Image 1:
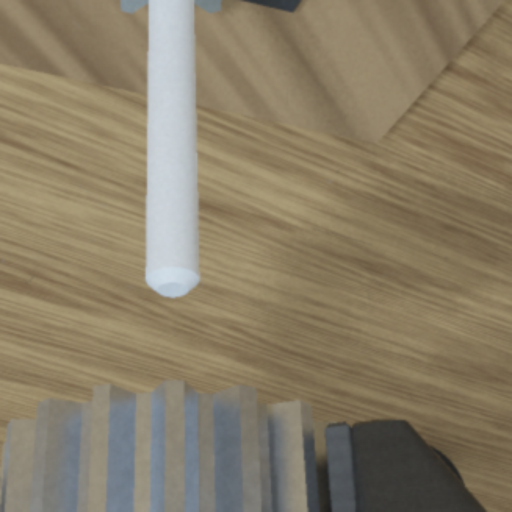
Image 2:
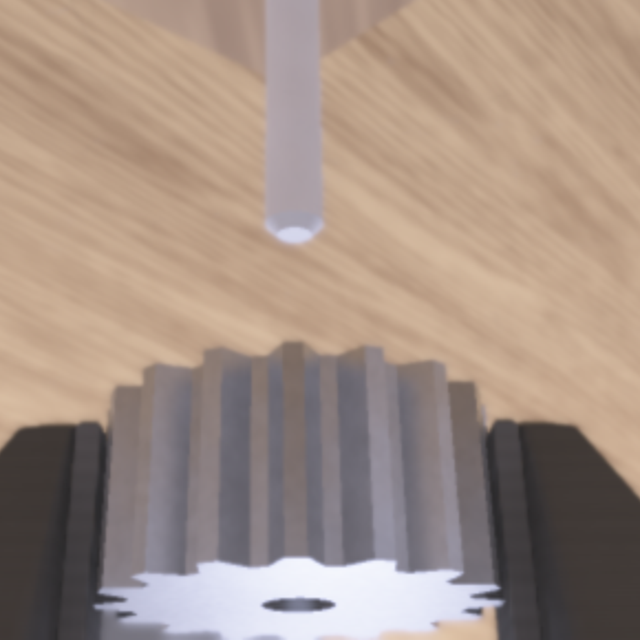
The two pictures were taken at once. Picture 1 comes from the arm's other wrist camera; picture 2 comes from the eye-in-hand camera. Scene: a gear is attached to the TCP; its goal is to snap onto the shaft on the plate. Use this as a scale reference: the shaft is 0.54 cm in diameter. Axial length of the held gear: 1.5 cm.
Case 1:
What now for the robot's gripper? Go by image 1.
It's lined up and straight, so push it straight on.

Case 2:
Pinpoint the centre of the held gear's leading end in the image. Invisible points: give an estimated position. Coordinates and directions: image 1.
(173, 447)

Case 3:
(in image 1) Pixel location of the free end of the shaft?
(172, 289)

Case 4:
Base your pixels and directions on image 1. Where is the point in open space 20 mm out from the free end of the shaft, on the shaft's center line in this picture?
(173, 488)

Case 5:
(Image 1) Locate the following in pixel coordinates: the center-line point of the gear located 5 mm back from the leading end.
(173, 501)

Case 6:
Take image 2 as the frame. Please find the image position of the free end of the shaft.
(294, 235)

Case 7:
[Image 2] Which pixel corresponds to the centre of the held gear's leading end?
(295, 410)

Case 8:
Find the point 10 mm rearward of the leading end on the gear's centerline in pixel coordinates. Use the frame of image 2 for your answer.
(297, 535)

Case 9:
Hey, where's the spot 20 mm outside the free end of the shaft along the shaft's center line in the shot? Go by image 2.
(296, 456)

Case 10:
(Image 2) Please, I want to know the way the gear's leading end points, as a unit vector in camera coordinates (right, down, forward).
[0.00, -0.82, 0.57]

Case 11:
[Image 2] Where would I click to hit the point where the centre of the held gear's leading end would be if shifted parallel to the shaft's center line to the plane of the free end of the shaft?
(294, 234)

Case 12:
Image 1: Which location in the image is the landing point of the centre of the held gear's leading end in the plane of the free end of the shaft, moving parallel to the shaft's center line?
(173, 290)

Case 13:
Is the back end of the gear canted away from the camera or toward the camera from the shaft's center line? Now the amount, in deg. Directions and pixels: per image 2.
0°
